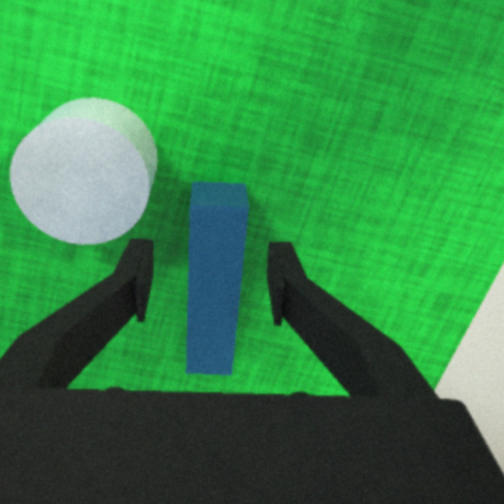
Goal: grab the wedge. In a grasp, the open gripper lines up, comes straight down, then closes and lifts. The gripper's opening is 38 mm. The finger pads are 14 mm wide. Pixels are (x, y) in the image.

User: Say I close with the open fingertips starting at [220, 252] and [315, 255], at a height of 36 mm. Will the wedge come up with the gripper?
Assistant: No.
